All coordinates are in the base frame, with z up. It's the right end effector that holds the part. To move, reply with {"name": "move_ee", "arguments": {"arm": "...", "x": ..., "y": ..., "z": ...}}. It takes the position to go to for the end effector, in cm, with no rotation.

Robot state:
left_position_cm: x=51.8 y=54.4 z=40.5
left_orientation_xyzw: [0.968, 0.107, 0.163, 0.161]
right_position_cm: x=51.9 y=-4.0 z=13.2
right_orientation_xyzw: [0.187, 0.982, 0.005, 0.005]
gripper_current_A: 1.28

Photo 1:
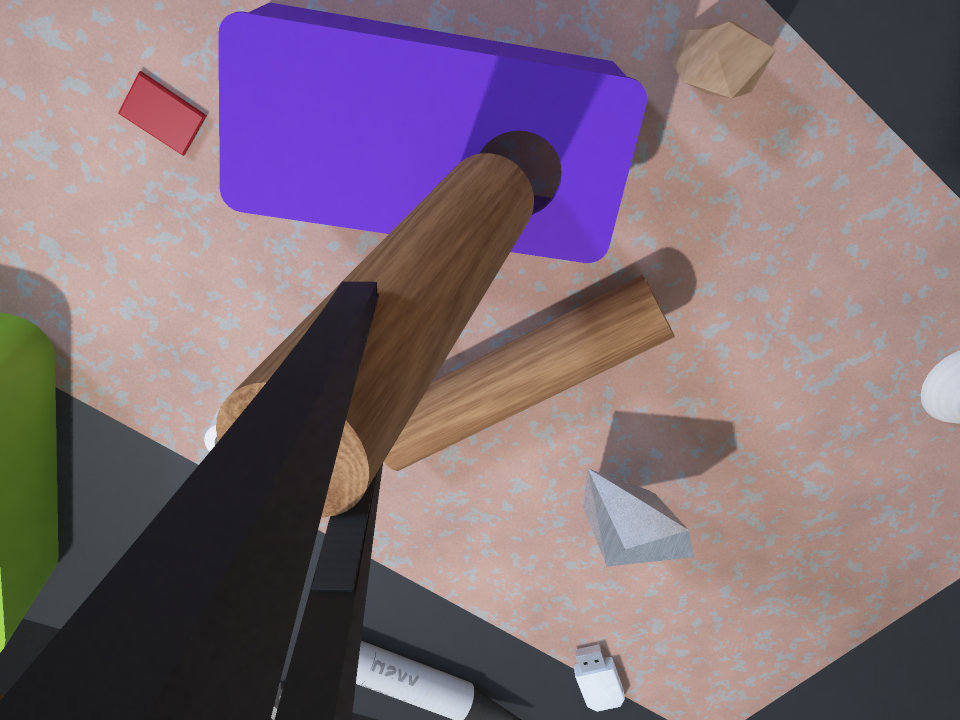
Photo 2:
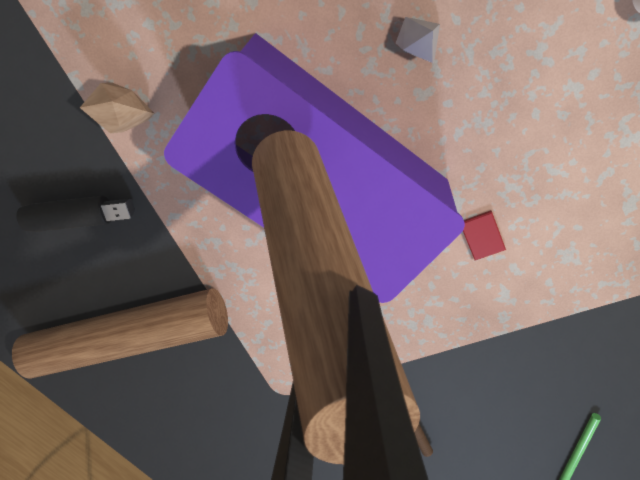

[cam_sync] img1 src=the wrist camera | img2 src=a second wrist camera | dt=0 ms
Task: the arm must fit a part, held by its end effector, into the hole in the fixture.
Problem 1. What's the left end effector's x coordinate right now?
51.8 cm
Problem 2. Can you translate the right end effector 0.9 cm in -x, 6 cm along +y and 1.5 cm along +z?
{"name": "move_ee", "arguments": {"arm": "right", "x": 51.0, "y": 2.0, "z": 14.7}}
